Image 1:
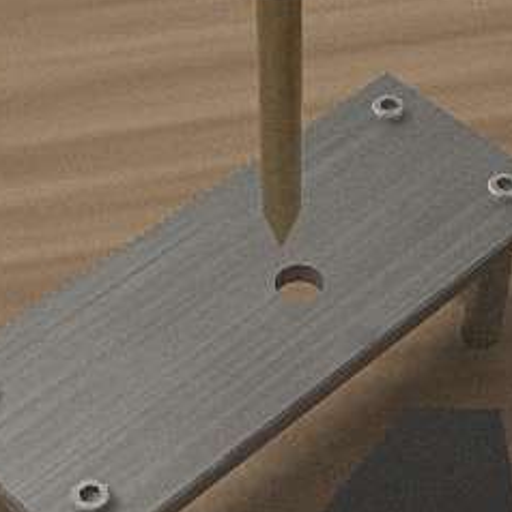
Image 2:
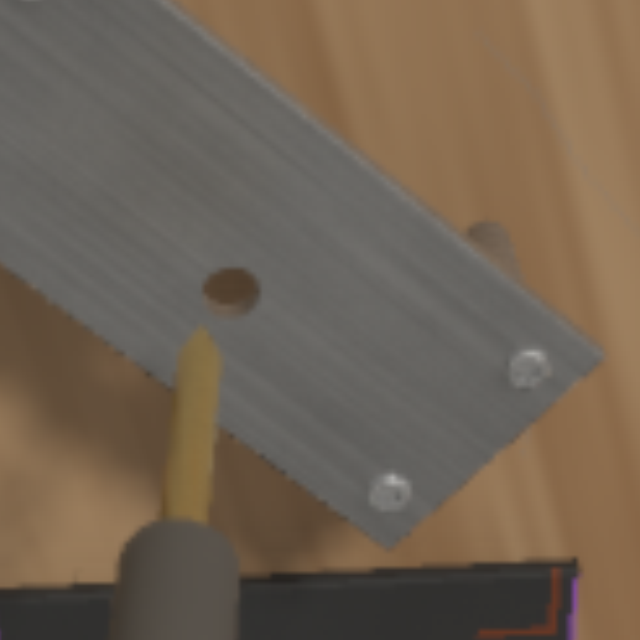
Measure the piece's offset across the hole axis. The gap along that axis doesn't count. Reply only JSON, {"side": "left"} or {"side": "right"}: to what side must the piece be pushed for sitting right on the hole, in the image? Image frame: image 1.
{"side": "right"}
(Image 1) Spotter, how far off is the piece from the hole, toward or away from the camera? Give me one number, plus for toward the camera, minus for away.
+3.2 mm
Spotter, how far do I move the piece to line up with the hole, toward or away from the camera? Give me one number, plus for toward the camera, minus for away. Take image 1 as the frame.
-3.2 mm
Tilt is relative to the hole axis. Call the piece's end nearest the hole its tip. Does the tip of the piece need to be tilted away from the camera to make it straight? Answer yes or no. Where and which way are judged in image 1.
no
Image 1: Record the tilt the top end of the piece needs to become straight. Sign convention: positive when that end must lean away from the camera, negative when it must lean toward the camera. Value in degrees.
6.3°
